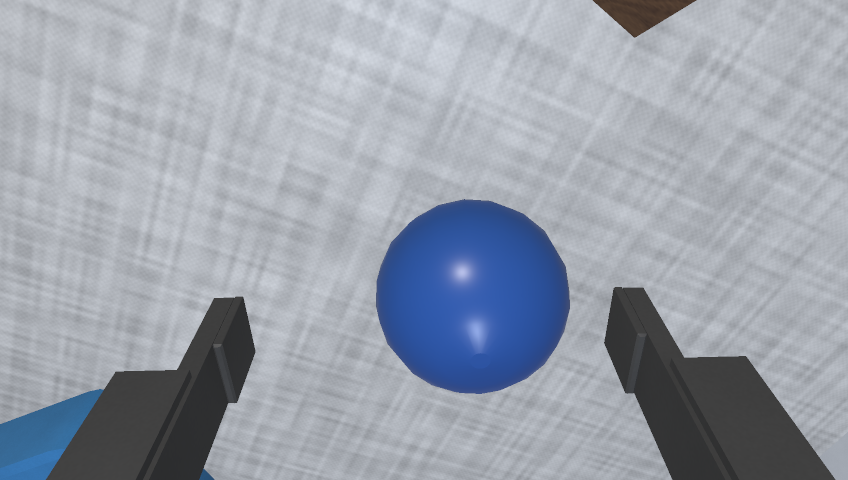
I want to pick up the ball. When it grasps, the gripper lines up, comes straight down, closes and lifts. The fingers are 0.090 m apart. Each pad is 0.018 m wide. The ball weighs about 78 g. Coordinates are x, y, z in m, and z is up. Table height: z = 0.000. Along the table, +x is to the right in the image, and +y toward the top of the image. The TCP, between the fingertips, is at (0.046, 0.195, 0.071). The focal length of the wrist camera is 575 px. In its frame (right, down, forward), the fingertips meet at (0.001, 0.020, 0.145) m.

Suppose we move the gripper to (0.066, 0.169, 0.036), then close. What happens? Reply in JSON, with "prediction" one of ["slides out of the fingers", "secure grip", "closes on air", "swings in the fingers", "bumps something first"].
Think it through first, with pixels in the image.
Open fingertips: (351, 317) and (626, 310)
Their height above the table: 0.036 m
Way in: clear.
The fingers overlap it by 0.027 m from their tips.
Width at the pads: 0.061 m
Once gripped, the pads press on it about 10° from head-on.
Weight: about 78 g
Center of mass: (471, 295), 0.005 m horizontally from the middle of where it's gripped
The pads can hold that.
Answer: {"prediction": "secure grip"}

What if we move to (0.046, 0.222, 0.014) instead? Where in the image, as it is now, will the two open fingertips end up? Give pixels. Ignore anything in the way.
(283, 141) and (569, 134)

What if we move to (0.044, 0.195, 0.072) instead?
(239, 326) and (599, 317)
